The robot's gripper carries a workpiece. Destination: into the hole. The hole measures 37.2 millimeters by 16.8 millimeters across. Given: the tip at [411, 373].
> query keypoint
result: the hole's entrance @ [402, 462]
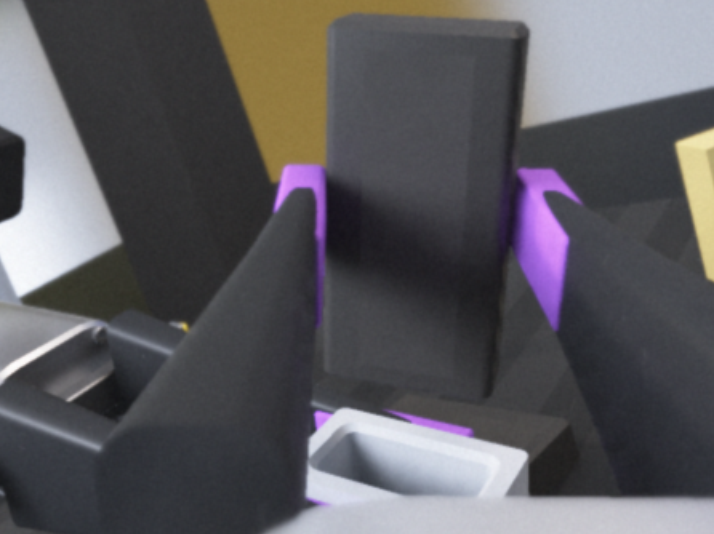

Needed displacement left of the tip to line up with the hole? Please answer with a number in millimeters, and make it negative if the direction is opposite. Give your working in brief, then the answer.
Tip at [411, 373], hole at [402, 462]
Gap along the axis ≈ 18.4 mm
Pushed straight in, it lands at [417, 444]
Its miss has a component of 16.5 px right
Scale that way ≈ 4.48 px/mm
Offset = 16.5 / 4.48 = 3.7 mm
Answer: 3.7

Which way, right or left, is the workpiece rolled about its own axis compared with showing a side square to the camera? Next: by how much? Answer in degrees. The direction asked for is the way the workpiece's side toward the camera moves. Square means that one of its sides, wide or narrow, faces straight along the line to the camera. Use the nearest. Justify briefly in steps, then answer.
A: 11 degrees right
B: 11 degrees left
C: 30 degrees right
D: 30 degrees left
Across its tip, its midline runs from [338, 361] to [488, 385]
Square to the camera, that would run from [335, 368] to [488, 378]
So it's rolled about 11° left
Answer: B

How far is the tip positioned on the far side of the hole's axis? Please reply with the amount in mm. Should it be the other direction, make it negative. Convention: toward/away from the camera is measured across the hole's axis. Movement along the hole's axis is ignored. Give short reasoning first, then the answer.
Tip at [411, 373], hole at [402, 462]
Gap along the axis ≈ 18.4 mm
Pushed straight in, it lands at [417, 444]
Its miss has a component of 17.0 px away from the camera
Scale that way ≈ 2.68 px/mm
Offset = 17.0 / 2.68 = 6.3 mm
Answer: 6.3

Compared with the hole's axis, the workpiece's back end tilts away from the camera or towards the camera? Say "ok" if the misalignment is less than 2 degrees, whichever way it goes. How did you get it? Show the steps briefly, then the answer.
Tip at [411, 373]
50 mm back along its center line: [422, 152]
If it were straight, that would be at [393, 153]
The difference has a component of 0.4 px away from the camera
At about 1.35 px/mm, that's 0.4 / 1.35 = 0.3 mm
Its back end leans asin(0.3 / 50) = 0° that way
Answer: ok

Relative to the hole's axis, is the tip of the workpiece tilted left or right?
Left

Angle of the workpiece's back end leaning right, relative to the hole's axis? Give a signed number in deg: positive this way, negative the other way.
7

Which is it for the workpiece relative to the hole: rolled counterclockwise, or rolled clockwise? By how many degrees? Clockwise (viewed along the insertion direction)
Counterclockwise, 14 degrees

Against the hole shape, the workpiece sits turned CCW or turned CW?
CCW

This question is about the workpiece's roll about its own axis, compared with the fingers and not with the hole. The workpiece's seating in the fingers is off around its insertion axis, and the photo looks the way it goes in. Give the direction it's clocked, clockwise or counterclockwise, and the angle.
clockwise, 17°
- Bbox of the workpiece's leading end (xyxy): [329, 348, 492, 401]
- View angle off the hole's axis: 54 degrees
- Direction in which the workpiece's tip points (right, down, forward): [-0.02, 0.94, 0.35]
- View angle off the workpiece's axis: 60 degrees
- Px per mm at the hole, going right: 4.5
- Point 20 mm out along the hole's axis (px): [395, 383]
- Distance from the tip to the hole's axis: 7.3 mm
